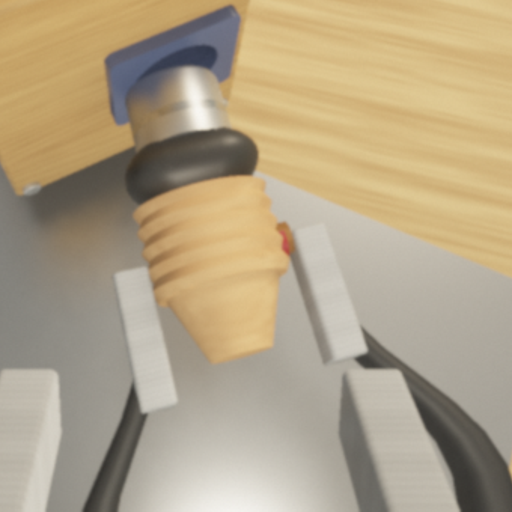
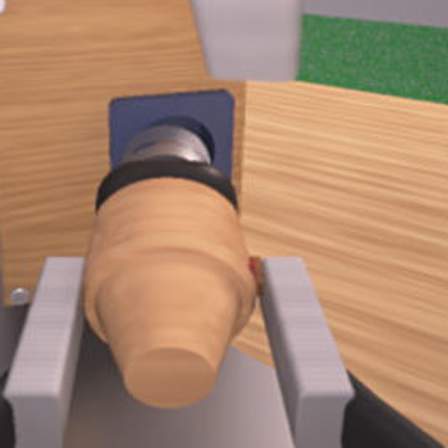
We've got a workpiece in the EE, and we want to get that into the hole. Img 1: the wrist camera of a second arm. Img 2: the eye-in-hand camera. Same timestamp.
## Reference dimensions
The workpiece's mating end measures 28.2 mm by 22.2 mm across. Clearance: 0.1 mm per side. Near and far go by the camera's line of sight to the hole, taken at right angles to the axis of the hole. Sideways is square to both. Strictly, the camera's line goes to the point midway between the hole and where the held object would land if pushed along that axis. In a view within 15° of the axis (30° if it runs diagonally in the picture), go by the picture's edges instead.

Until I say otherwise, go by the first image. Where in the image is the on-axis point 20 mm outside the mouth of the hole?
(206, 129)

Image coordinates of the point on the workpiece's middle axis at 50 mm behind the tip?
(214, 252)

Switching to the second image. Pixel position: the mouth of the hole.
(173, 156)

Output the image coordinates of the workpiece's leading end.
(165, 164)

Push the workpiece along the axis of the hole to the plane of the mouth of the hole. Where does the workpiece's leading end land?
(163, 159)

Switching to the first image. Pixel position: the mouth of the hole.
(175, 74)

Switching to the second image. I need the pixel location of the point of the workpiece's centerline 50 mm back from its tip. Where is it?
(167, 273)

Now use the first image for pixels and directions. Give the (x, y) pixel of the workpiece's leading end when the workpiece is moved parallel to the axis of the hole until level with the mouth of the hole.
(165, 79)

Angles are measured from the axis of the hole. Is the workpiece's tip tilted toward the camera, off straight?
No.

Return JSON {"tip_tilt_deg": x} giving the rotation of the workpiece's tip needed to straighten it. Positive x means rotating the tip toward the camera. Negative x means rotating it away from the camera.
{"tip_tilt_deg": 3}

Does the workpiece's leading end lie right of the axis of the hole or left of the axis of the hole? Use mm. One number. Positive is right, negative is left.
-3.5

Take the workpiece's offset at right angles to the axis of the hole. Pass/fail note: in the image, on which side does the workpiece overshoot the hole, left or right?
Left

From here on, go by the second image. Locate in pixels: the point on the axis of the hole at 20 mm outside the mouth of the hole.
(189, 188)

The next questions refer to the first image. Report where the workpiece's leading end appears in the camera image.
(170, 88)
